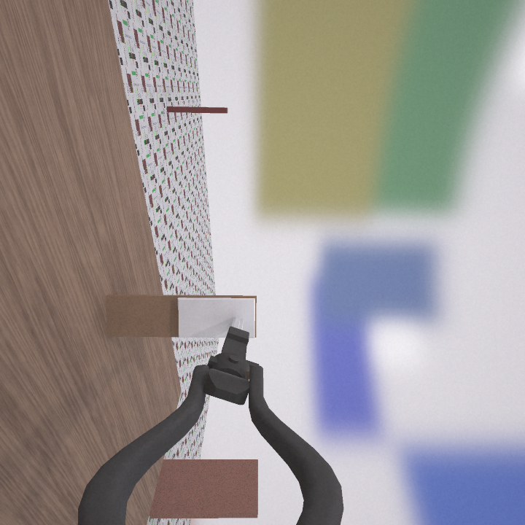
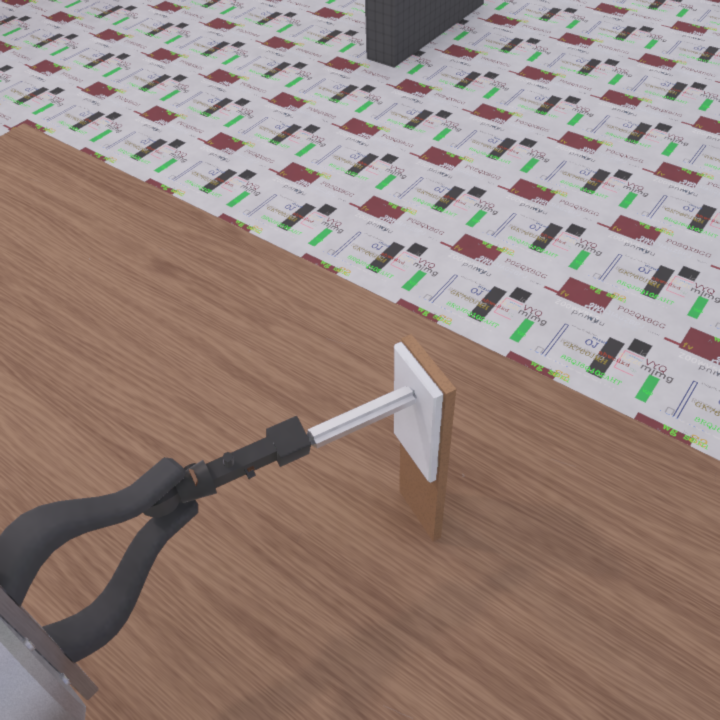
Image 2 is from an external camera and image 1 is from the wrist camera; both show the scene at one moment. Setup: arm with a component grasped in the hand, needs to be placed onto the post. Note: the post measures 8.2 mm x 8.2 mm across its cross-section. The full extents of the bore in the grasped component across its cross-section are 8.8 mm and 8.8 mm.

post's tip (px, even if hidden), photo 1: [233, 341]
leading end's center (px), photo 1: [236, 338]
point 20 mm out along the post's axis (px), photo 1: [231, 353]
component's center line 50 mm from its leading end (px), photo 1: [229, 373]
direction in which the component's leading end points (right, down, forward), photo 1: [-0.02, -0.09, 1.00]
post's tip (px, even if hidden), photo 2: [308, 440]
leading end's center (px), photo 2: [303, 434]
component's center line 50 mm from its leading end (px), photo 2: [188, 486]
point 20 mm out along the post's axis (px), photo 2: [264, 460]
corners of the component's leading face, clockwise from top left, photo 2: [296, 414], [311, 444], [309, 454], [295, 425]
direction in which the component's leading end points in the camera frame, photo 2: [0.88, -0.38, 0.28]
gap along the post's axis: 1 mm
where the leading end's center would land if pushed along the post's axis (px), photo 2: [305, 433]
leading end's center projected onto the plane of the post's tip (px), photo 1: [236, 338]

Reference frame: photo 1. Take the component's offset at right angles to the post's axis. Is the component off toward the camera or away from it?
toward

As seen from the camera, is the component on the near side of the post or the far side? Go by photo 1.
near

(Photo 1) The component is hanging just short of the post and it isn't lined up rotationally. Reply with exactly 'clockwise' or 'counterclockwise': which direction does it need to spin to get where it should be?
counterclockwise

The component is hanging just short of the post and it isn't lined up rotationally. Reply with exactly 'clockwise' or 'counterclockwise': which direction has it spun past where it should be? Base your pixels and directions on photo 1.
clockwise

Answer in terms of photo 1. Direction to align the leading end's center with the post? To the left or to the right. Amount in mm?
left, 1 mm

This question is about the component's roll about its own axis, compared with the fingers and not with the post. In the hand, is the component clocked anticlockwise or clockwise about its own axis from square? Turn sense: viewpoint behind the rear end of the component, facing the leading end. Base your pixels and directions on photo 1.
clockwise
